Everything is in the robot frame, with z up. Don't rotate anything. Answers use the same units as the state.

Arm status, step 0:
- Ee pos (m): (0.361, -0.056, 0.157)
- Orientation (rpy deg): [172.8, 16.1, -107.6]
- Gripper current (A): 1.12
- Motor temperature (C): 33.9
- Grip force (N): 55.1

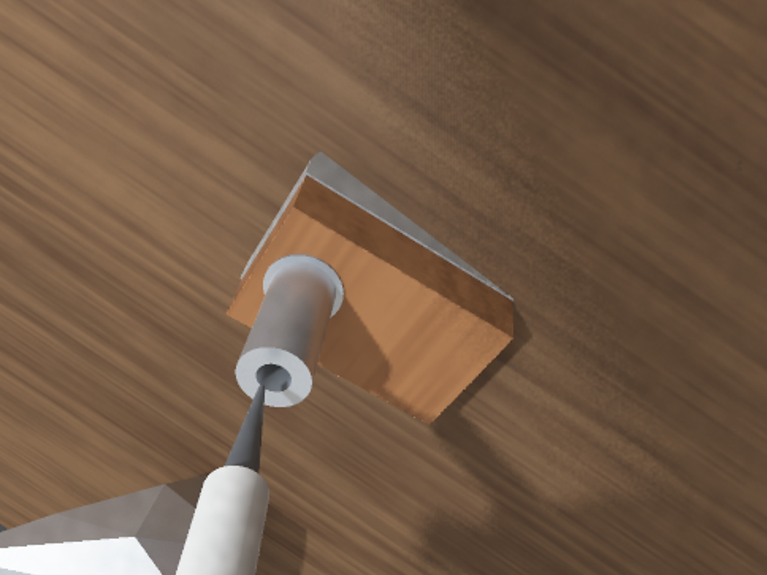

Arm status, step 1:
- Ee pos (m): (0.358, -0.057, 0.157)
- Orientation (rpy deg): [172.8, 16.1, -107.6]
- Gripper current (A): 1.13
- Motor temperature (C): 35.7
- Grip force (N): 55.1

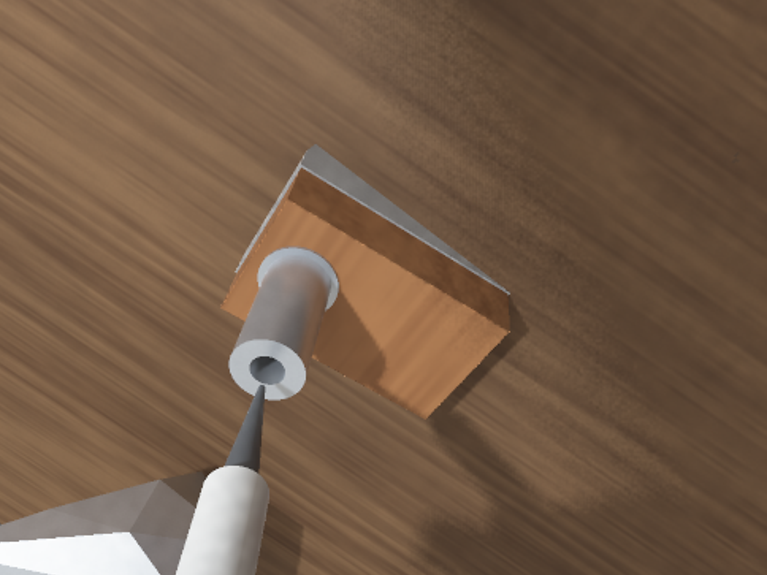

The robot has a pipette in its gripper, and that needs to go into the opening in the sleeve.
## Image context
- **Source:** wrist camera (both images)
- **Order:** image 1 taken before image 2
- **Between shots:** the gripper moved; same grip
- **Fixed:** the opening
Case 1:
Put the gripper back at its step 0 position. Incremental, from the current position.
(0.003, 0.001, 0.000)

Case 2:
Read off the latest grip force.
55.1 N

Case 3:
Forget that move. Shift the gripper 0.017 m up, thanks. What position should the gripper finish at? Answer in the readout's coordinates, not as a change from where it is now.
(0.358, -0.057, 0.174)
